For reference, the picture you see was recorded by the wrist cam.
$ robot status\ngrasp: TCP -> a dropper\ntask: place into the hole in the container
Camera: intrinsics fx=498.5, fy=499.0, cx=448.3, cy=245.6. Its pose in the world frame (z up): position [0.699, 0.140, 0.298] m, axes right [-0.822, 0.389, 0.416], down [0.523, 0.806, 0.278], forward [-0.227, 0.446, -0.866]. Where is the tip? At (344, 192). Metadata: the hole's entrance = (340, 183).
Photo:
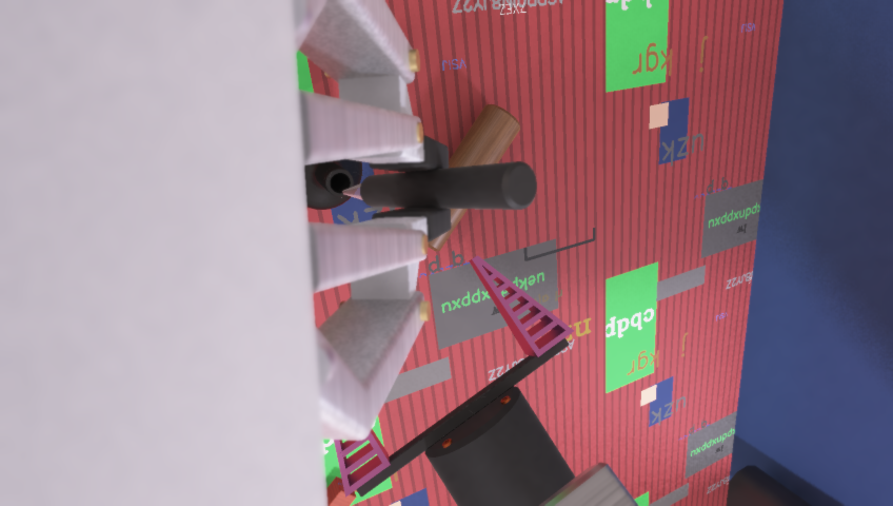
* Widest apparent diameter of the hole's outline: 21 px
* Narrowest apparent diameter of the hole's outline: 20 px
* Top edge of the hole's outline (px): (339, 172)
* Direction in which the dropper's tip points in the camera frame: [-0.58, -0.07, 0.81]
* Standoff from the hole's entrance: 20.6 mm
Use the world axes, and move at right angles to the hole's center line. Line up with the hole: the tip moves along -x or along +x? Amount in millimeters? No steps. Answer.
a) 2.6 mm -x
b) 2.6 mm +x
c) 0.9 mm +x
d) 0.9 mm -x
a
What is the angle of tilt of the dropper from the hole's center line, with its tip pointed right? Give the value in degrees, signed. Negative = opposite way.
-11
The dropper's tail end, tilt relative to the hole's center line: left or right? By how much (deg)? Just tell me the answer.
11 degrees right
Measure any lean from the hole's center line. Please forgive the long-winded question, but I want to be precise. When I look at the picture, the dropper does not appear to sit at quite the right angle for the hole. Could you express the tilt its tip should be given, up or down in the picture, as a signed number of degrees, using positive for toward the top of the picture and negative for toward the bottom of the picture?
+10°
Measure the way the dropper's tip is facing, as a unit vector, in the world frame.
[0.26, 0.08, -0.96]
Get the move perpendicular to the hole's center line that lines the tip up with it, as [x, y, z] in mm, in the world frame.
[-2.6, 1.2, 0.0]
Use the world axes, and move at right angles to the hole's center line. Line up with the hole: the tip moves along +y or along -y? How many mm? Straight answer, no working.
1.2 mm +y
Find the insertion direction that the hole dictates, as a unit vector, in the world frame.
[0.00, 0.00, -1.00]
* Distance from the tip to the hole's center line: 2.9 mm
